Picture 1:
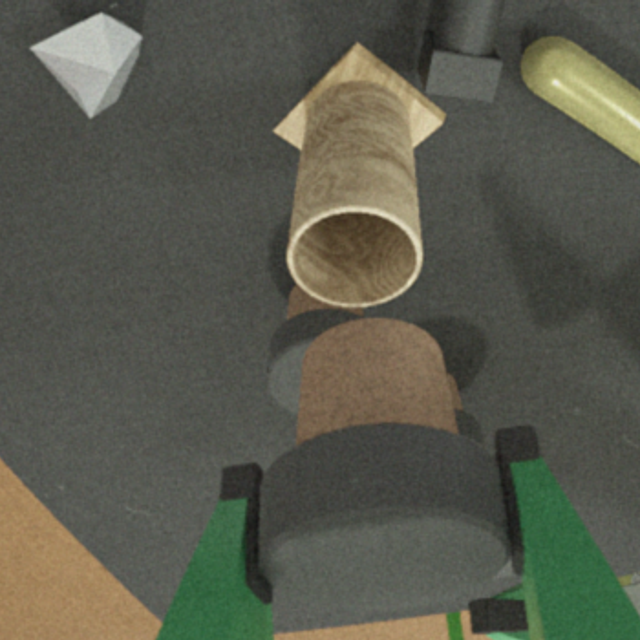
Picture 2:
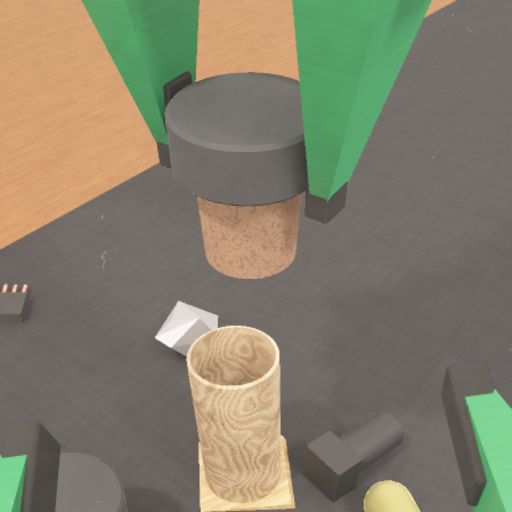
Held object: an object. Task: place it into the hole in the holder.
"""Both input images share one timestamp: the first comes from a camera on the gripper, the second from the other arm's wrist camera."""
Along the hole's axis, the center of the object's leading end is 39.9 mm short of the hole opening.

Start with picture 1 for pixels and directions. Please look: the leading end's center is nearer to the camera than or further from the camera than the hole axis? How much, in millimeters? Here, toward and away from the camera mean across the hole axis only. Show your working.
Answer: Picture 1: leading end at [372, 366], hole at [354, 260]
Picture 2: leading end at [250, 250], hole at [233, 355]
Let g be the gap along the axis, d the offset away from picture 1's camera, and s the offset to the right in picture 1
s ≈ 3.9 mm
In picture 1 it looks 20.5 mm out along the axis: 0.65 g + 0.76 d - 0.01 s = 20.5
In picture 2 it looks 30.8 mm out along the axis: 0.74 g - 0.44 d - 0.5 s = 30.8
Solving: g = 40.0 mm, d = -7.2 mm
=> nearer, 7.2 mm
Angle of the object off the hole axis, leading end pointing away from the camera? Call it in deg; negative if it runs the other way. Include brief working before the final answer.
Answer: If it were straight, the object would be seen about 50° from end-on
It's seen about 50° from end-on
Its rear end leans 50 - 50 = 0°
=> 0
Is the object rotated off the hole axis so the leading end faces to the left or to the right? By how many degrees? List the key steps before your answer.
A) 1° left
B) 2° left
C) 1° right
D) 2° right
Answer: Leading end at [372, 366]
30 mm back along its center line: [381, 503]
If it were straight, that would be at [374, 502]
The difference has a component of 7.0 px to the right
At about 5.89 px/mm, that's 7.0 / 5.89 = 1.2 mm
Its rear end leans asin(1.2 / 30) = 2° that way, so its leading end points to the left
=> B
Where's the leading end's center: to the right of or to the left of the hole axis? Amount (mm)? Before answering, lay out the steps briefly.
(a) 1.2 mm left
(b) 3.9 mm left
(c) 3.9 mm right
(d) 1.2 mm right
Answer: Leading end at [372, 366], hole at [354, 260]
Gap along the axis ≈ 39.9 mm
Pushed straight in, it lands at [371, 237]
Its miss has a component of 16.7 px to the right
Scale that way ≈ 4.26 px/mm
Offset = 16.7 / 4.26 = 3.9 mm
=> c
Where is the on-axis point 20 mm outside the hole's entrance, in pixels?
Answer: [353, 319]
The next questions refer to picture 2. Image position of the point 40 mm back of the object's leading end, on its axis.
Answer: [246, 116]
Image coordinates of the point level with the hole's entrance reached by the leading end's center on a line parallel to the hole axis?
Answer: [255, 349]
